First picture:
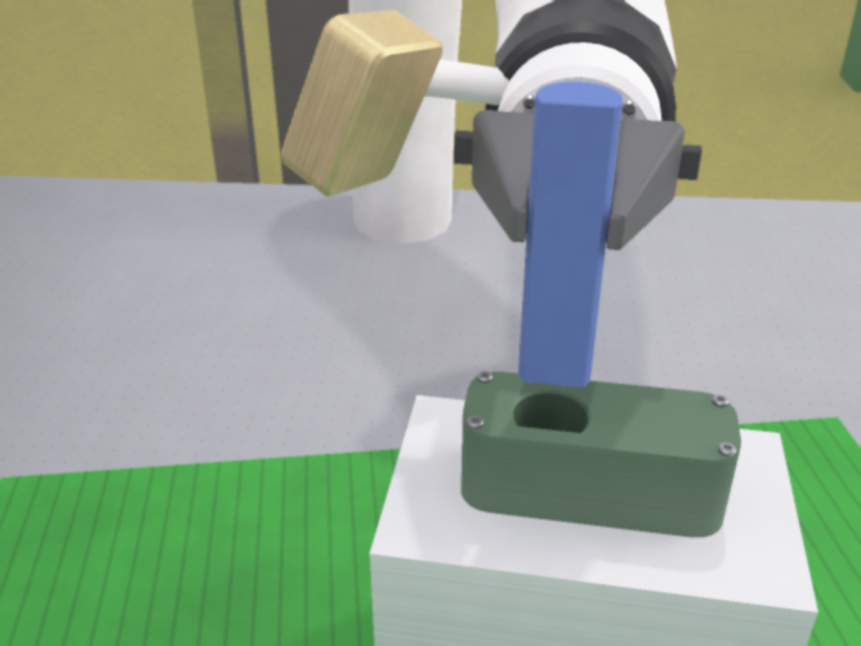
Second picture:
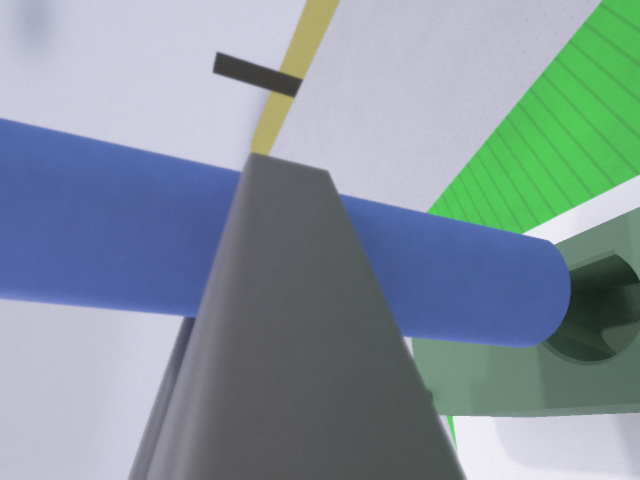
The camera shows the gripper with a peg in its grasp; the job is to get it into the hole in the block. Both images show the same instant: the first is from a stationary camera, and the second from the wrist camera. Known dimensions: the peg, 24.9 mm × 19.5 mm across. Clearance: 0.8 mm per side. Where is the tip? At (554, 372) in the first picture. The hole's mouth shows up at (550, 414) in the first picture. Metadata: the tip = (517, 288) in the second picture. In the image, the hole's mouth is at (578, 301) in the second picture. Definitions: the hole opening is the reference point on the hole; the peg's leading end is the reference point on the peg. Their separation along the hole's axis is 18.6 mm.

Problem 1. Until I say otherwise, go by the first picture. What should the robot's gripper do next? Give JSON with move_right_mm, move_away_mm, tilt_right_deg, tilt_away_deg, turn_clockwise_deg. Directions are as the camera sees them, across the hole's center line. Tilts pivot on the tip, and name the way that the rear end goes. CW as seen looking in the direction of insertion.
{"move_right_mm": 0.0, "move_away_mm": 0.7, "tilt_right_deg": 0, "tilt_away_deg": 0, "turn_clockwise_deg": 0}
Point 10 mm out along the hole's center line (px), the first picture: (552, 391)
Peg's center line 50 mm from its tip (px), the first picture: (565, 243)
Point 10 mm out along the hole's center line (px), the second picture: (547, 296)
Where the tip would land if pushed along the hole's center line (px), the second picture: (577, 298)
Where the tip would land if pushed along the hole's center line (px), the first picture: (550, 415)
